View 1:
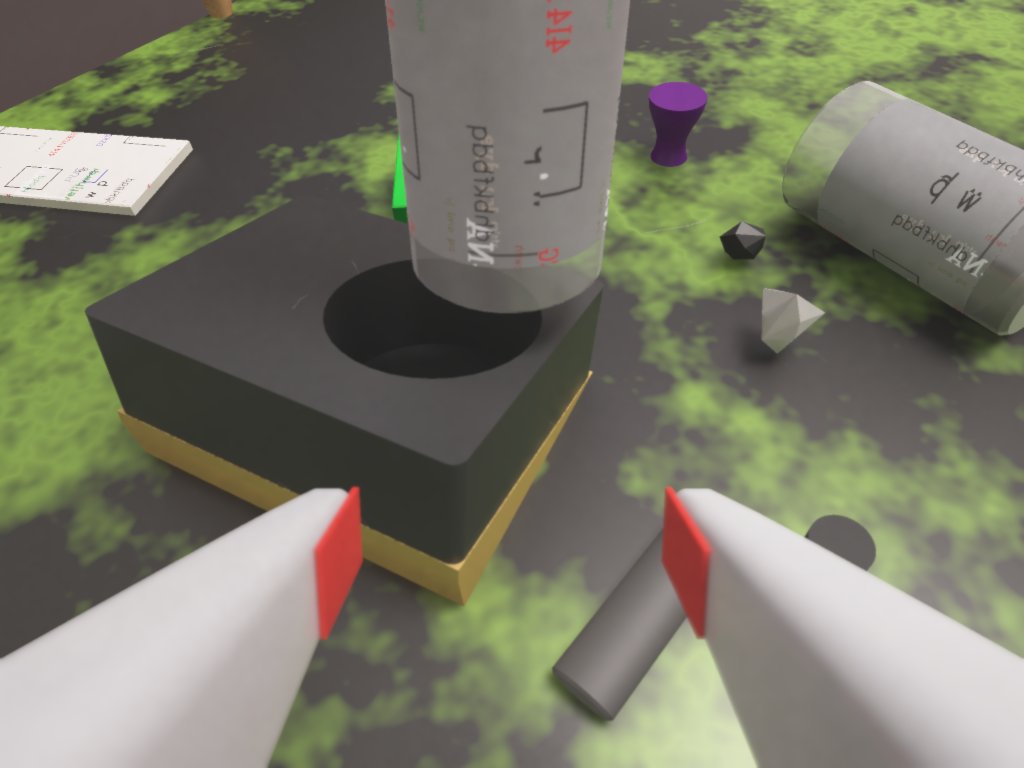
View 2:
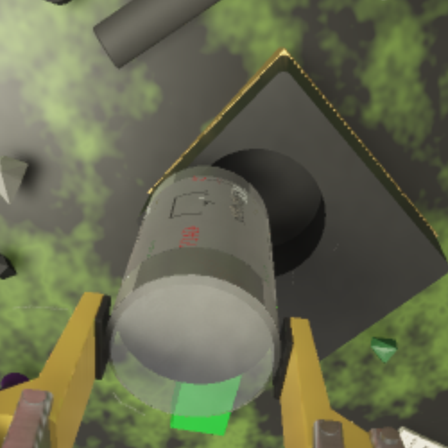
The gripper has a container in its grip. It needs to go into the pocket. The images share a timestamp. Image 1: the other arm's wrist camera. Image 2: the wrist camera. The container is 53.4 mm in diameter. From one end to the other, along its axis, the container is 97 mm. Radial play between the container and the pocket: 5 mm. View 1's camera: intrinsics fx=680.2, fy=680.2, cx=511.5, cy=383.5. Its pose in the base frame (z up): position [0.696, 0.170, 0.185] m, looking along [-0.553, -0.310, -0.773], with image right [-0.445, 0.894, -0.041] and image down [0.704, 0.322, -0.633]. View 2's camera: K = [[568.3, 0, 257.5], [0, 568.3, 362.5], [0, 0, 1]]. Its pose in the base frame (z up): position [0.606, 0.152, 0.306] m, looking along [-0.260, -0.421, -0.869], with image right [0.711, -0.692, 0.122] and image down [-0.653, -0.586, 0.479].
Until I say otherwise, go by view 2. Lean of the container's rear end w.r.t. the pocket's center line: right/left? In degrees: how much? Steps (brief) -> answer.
Leading end at (208, 225)
50 mm back along its center line: (201, 280)
If it were straight, that would be at (193, 282)
The difference has a component of 8.2 px right
At about 2.73 px/mm, that's 8.2 / 2.73 = 3.0 mm
Its rear end leans asin(3.0 / 50) = 3° that way, so its leading end points left
Final answer: right, 3°
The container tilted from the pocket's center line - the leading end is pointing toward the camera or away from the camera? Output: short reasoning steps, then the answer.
If it were straight, the container would be seen about 25° from end-on
It's seen about 24° from end-on
Its rear end leans 25 - 24 = 1° toward the camera, so its leading end points away from the camera
Final answer: away
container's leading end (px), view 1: (507, 262)
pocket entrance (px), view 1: (434, 311)
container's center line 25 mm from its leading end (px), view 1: (507, 179)
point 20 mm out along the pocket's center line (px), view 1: (433, 249)
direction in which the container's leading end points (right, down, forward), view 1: [-0.01, 0.75, 0.66]
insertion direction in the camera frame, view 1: [-0.06, 0.78, 0.63]
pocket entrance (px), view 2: (256, 218)
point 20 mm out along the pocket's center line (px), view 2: (254, 237)
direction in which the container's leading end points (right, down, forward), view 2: [-0.02, -0.60, 0.80]
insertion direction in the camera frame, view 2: [0.04, -0.61, 0.79]
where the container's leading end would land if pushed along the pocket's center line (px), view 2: (211, 211)
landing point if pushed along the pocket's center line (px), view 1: (504, 307)
